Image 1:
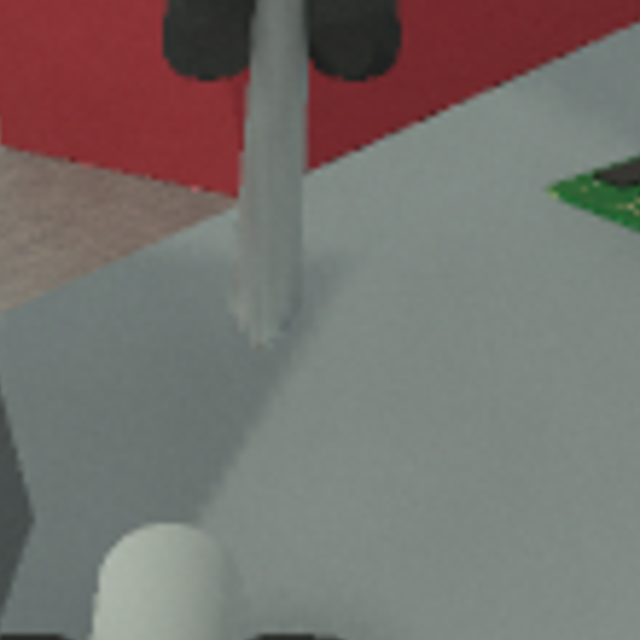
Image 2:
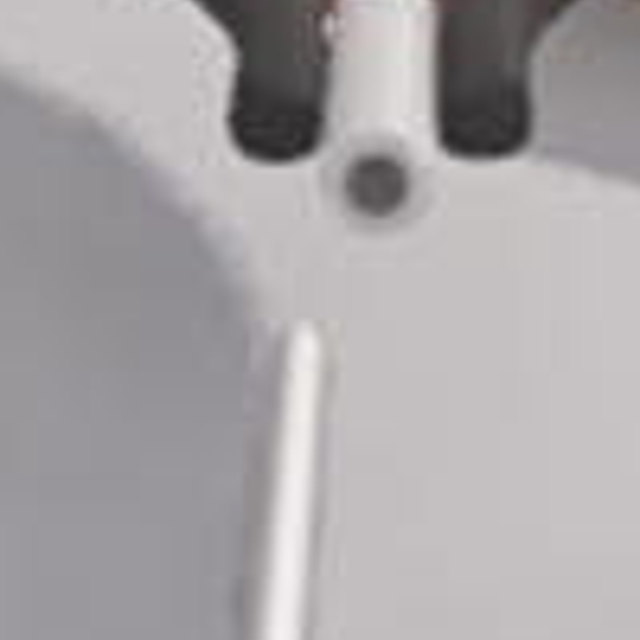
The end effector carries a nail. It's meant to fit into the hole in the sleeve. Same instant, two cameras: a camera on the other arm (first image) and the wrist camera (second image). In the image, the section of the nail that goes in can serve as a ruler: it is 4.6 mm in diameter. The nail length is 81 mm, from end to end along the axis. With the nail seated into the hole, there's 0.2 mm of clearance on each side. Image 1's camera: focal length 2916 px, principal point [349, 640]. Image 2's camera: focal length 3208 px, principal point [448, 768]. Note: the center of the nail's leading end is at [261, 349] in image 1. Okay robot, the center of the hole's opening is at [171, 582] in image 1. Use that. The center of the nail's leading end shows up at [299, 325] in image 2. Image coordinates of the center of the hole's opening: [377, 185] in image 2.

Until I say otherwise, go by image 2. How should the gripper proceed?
Move the nail 4.6 mm right and 0.9 mm away from the camera. Then push it straight in.

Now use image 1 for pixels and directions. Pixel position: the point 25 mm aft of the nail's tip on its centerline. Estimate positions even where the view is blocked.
[271, 198]

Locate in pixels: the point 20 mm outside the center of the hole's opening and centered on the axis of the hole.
[187, 420]

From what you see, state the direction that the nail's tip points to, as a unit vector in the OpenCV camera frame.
[0.00, 0.52, -0.85]

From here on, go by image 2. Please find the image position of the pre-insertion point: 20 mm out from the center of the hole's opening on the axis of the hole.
[372, 297]

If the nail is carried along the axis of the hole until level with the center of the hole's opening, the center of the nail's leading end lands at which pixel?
[313, 169]

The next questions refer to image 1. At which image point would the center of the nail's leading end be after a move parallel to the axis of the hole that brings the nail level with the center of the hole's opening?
[249, 562]
